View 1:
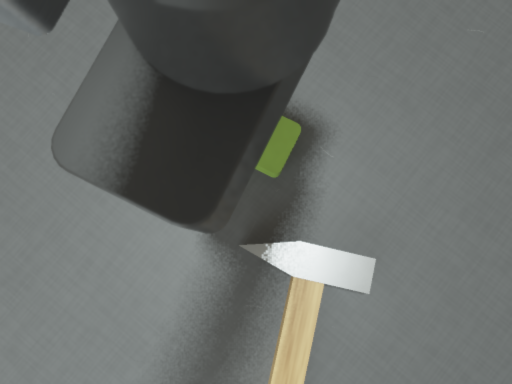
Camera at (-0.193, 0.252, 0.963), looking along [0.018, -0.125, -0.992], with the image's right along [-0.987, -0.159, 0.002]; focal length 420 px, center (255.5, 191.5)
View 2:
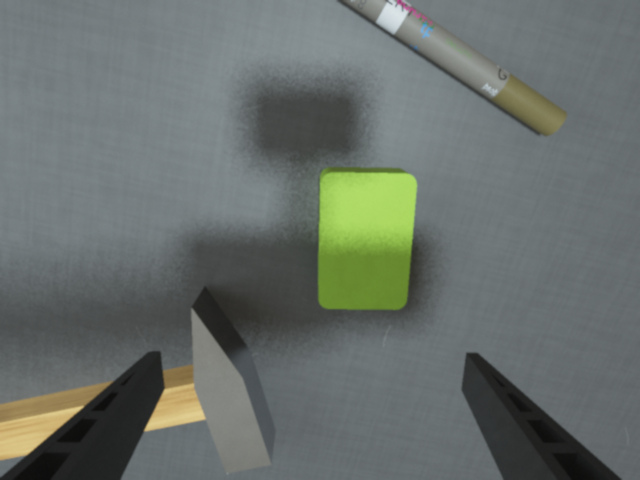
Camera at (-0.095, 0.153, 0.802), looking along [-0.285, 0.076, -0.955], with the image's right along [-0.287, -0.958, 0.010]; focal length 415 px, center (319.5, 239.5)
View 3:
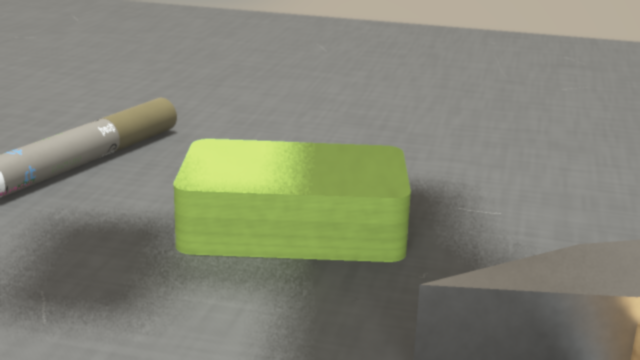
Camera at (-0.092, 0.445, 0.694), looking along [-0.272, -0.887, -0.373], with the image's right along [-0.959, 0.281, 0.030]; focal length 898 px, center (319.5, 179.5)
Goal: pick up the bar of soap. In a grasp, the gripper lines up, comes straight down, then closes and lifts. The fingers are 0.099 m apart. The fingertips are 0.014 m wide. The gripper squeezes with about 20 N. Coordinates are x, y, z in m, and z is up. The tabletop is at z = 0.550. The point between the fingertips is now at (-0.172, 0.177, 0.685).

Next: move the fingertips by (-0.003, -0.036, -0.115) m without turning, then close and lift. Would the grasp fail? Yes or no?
No

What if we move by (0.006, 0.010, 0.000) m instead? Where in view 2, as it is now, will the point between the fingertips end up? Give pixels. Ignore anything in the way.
(279, 363)

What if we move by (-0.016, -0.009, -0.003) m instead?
(353, 396)

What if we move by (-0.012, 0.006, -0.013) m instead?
(307, 380)

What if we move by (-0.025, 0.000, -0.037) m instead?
(331, 367)
